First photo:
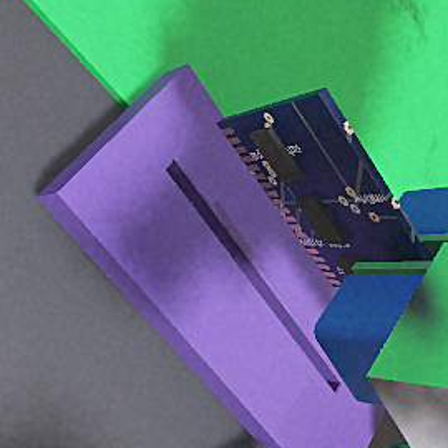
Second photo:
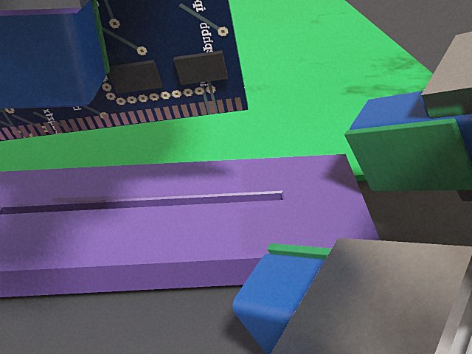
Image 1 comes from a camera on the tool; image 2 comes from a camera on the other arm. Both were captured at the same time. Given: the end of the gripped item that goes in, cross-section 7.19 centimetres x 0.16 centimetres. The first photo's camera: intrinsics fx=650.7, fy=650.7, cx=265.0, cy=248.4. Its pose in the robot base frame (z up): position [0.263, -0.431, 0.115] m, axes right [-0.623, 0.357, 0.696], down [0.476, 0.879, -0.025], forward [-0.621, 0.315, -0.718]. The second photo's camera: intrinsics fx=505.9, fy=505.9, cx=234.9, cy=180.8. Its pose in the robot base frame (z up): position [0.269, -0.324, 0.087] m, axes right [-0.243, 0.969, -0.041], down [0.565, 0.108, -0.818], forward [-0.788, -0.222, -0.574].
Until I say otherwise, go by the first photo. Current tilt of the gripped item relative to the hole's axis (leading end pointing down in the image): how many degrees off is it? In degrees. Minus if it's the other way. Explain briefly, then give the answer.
Leading end at [325, 270]
10 mm back along its center line: [356, 274]
If it were straight, that would be at [366, 270]
The difference has a component of 4.2 px down in the image
At about 5.41 px/mm, that's 4.2 / 5.41 = 0.8 mm
Its tail end leans asin(0.8 / 10) = 5° that way, so its leading end points up in the image
So: -5
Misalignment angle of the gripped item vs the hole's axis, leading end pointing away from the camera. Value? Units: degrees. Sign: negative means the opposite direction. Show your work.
Leading end at [325, 270]
10 mm back along its center line: [356, 274]
If it were straight, that would be at [366, 270]
The difference has a component of 8.2 px toward the camera
At about 3.33 px/mm, that's 8.2 / 3.33 = 2.5 mm
Its tail end leans asin(2.5 / 10) = 14° that way, so its leading end points away from the camera
So: +14
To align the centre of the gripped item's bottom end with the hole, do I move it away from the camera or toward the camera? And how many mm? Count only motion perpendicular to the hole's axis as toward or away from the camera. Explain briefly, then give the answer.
The first photo: leading end at [325, 270], hole at [265, 289]
The second photo: leading end at [94, 127], hole at [140, 202]
Let g be the gap along the axis, d the offset away from the first photo's camera, and s the offset downward in the first photo
s ≈ -4.1 mm
In the first photo it looks 11.7 mm out along the axis: 0.7 g + 0.72 d + 0.01 s = 11.7
In the second photo it looks -7.2 mm across the axis (right is positive): 0.87 d + 0.5 s = -7.2
Solving: g = 22.9 mm, d = -5.9 mm
So: away, 5.9 mm
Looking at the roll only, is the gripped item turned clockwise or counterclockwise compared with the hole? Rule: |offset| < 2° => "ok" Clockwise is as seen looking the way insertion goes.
clockwise
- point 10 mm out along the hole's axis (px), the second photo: [134, 170]
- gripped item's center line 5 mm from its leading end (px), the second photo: [86, 111]
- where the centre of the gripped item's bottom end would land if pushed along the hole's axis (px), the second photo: [112, 206]
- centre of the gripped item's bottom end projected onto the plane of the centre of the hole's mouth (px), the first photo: [246, 270]
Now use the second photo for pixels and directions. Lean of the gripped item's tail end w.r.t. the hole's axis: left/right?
left
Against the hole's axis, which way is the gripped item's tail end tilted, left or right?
left
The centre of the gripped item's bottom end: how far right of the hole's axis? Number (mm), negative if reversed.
-7.2
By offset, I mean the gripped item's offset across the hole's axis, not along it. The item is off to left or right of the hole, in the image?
Left
